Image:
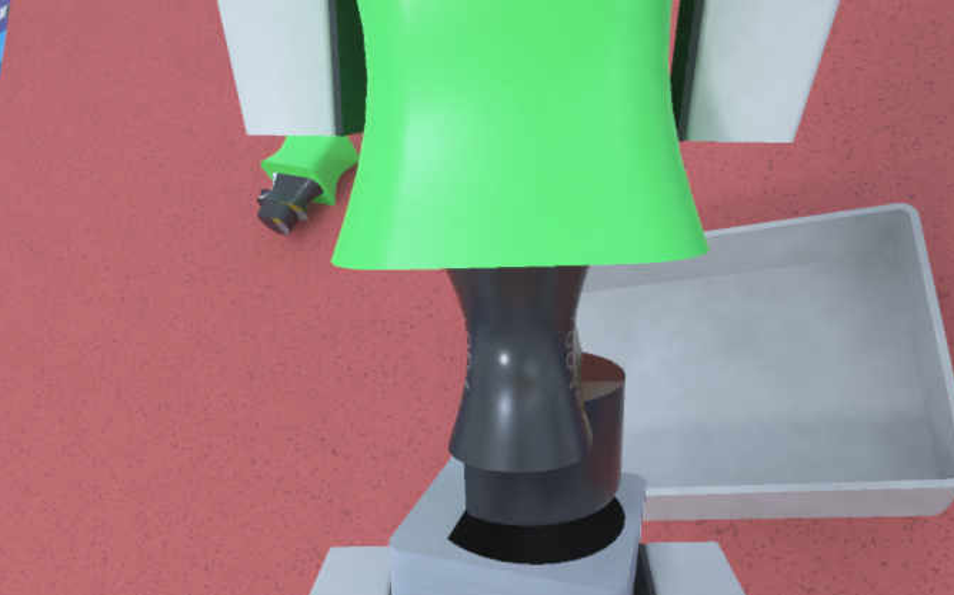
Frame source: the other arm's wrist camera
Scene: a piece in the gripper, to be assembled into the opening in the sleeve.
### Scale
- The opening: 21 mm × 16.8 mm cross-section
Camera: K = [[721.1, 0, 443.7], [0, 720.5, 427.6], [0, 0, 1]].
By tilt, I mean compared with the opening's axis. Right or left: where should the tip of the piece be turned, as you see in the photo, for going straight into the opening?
left
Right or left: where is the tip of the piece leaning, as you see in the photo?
right
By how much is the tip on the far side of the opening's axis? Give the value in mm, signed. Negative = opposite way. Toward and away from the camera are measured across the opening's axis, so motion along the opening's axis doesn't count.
0.1
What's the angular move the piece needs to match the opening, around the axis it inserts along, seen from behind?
10 degrees clockwise
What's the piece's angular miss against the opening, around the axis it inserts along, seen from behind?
10 degrees counterclockwise
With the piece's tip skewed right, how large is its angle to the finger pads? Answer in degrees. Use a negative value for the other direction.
4
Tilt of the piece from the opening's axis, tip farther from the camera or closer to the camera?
closer
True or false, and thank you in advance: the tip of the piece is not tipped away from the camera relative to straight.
True
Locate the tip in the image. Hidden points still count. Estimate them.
(527, 482)
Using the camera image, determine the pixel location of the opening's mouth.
(526, 508)
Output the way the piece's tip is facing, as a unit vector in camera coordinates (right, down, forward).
[0.05, 0.93, 0.37]
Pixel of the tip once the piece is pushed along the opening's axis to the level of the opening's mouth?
(526, 508)
